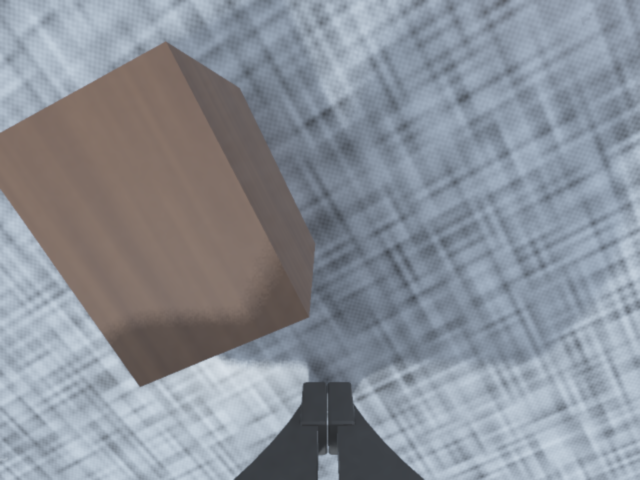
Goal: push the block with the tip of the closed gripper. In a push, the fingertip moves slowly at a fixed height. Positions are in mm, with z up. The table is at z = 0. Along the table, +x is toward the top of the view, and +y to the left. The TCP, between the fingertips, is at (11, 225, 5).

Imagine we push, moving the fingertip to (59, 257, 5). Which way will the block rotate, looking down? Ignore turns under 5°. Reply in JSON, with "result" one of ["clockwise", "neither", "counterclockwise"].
{"result": "clockwise"}

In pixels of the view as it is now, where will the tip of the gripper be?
(206, 240)

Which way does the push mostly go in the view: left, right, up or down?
up

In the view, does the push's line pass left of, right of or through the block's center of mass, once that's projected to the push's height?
Left of it

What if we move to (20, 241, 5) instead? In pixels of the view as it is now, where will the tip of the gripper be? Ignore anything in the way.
(271, 369)

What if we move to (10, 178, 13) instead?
(495, 419)
